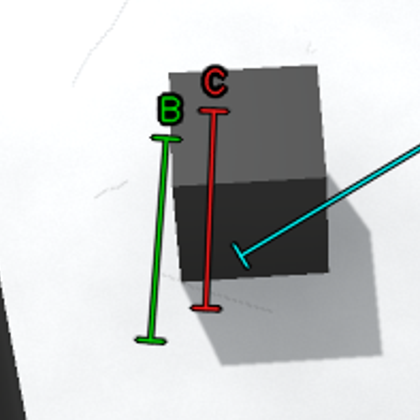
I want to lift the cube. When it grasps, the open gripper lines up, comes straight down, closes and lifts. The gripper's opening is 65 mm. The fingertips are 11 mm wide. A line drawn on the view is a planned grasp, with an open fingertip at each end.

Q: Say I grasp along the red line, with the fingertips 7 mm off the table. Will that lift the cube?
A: Yes.
